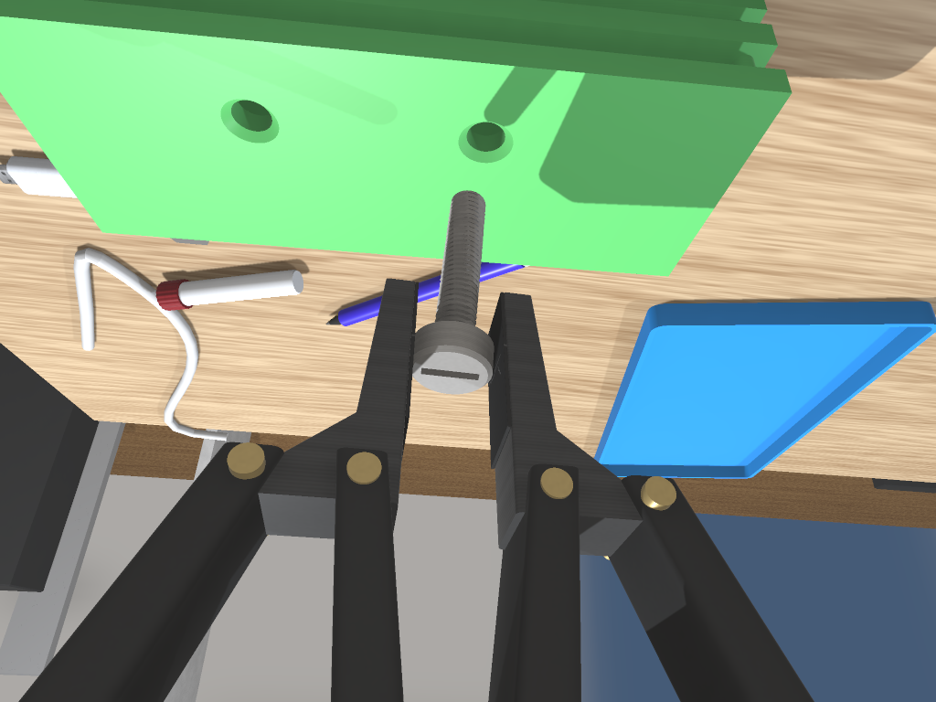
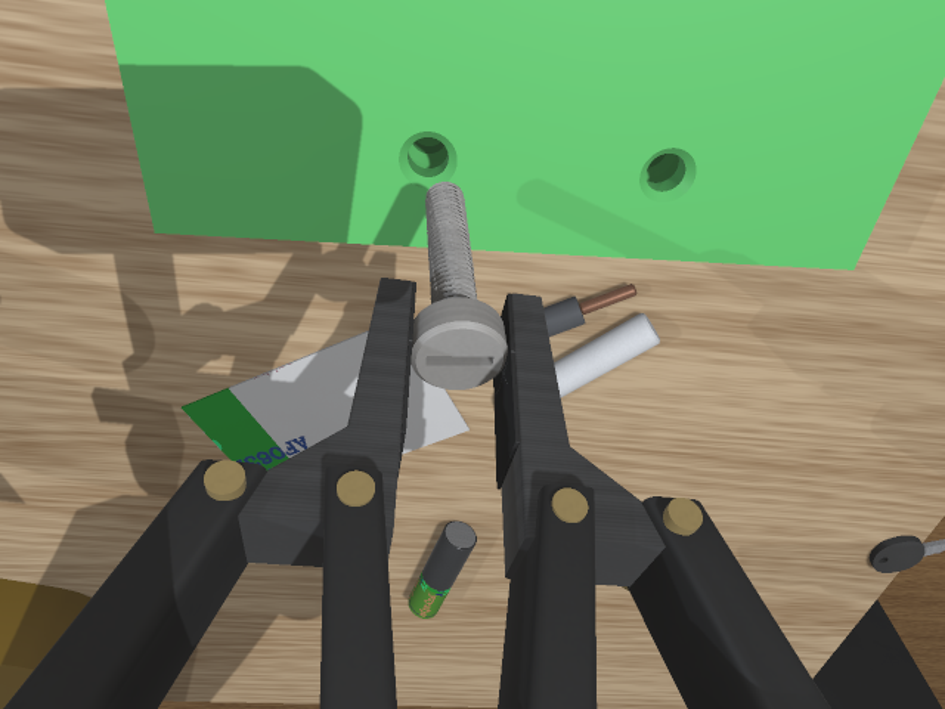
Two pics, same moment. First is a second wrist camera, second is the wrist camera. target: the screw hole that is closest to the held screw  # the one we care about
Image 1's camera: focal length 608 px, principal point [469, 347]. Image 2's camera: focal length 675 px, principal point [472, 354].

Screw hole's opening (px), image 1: [485, 143]
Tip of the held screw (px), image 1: [468, 203]
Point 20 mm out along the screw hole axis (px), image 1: [483, 208]
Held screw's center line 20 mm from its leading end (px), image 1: [461, 268]
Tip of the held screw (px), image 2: [444, 197]
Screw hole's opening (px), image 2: [428, 160]
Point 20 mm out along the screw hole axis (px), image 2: [427, 196]
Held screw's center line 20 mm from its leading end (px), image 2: [450, 258]
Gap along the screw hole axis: 19.1 mm
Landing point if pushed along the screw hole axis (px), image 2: [443, 163]
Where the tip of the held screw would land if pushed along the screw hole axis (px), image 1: [471, 140]
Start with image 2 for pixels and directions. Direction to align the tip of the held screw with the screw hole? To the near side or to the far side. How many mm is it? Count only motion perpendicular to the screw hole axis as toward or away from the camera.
Near side, 0.5 mm
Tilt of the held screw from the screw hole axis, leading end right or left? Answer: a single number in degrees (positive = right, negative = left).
-2.4
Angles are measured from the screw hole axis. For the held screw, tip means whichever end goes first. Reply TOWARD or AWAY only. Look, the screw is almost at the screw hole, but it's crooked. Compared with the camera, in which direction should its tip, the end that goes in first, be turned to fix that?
AWAY
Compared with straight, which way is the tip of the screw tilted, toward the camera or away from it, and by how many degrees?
Toward the camera, 9.0°
